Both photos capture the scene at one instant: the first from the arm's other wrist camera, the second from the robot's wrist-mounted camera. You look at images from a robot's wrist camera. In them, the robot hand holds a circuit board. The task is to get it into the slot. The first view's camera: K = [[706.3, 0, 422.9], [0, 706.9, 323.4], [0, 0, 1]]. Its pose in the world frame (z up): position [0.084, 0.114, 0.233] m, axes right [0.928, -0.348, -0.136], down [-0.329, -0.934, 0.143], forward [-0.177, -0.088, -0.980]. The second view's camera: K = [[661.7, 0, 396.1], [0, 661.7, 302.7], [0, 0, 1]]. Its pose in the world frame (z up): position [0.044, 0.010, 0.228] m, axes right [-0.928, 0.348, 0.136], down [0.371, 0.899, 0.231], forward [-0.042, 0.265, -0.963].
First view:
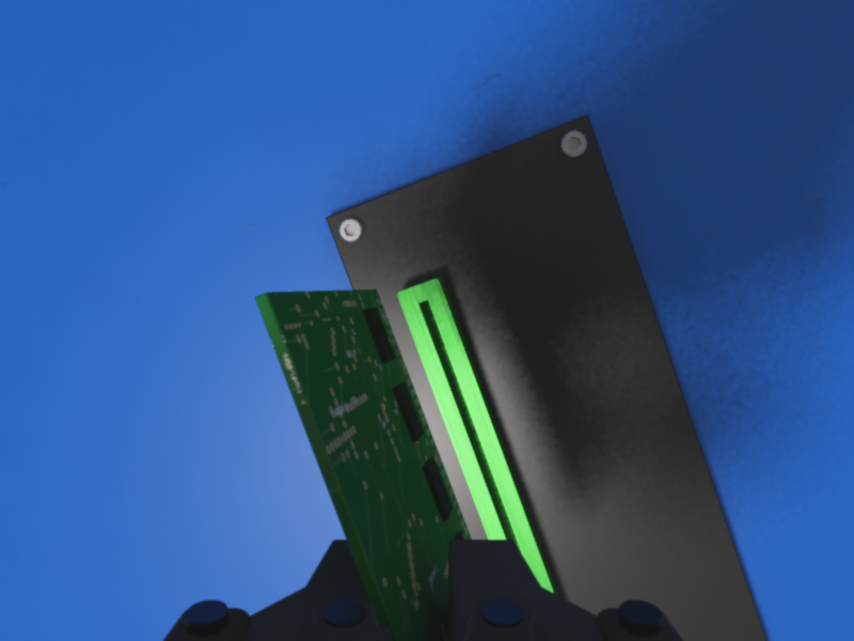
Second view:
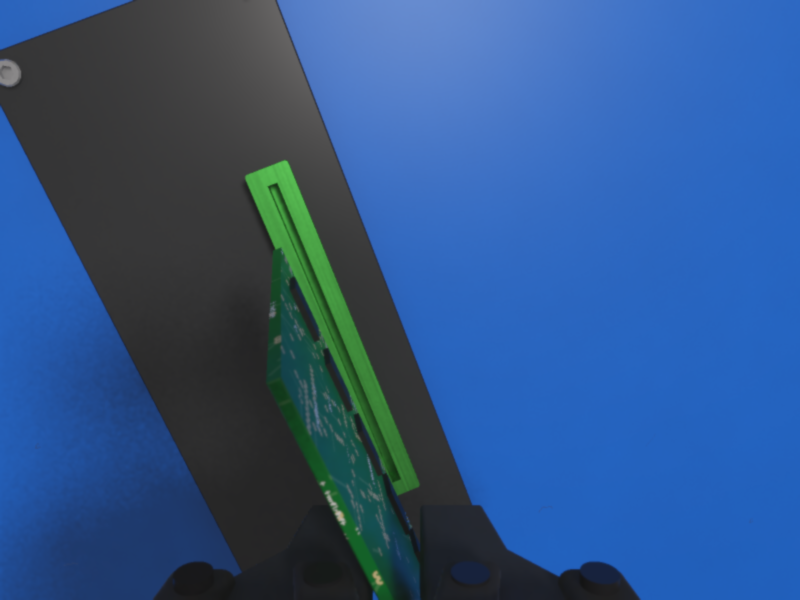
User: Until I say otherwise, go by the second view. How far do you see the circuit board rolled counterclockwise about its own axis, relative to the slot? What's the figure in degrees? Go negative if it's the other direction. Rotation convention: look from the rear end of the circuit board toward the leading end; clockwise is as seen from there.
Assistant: 1
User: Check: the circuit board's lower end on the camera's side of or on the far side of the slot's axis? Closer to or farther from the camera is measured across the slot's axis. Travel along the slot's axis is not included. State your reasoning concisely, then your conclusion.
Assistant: The second view: leading end at [367, 441], slot at [338, 342]
The first view: leading end at [454, 503], slot at [483, 464]
Let g be the gap along the axis, d the offset away from the second view's camera, and s the offset to the right in the second view
s ≈ 2.0 mm
In the second view it looks 20.5 mm out along the axis: 0.29 g + 0.96 d - 0.02 s = 20.5
In the first view it looks 8.2 mm out along the axis: 0.34 g - 0.9 d + 0.28 s = 8.2
Solving: g = 44.0 mm, d = 8.1 mm
=> far side
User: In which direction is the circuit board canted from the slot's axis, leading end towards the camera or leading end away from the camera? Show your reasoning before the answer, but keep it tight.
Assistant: If it were straight, the circuit board would be seen about 26° from end-on
It's seen about 31° from end-on
Its rear end leans 31 - 26 = 5° away from the camera, so its leading end points towards the camera
=> towards
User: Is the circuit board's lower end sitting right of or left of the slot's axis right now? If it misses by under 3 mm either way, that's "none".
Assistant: none
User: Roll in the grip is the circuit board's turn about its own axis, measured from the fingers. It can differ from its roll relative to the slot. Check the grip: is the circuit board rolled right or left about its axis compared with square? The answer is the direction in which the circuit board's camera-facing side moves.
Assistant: left
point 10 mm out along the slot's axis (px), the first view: [481, 478]
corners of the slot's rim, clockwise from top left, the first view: [419, 307], [429, 304], [544, 614], [534, 617]
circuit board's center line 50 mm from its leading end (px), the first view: [404, 630]
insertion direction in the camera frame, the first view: [0.14, -0.14, 0.98]
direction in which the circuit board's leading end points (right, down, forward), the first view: [0.16, -0.05, 0.99]
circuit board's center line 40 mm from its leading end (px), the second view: [401, 582]
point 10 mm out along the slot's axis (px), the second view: [340, 354]
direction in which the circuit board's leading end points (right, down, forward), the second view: [-0.16, -0.32, 0.93]
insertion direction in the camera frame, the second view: [-0.14, -0.23, 0.96]
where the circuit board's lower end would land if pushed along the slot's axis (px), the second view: [351, 369]
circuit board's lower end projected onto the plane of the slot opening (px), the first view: [470, 434]
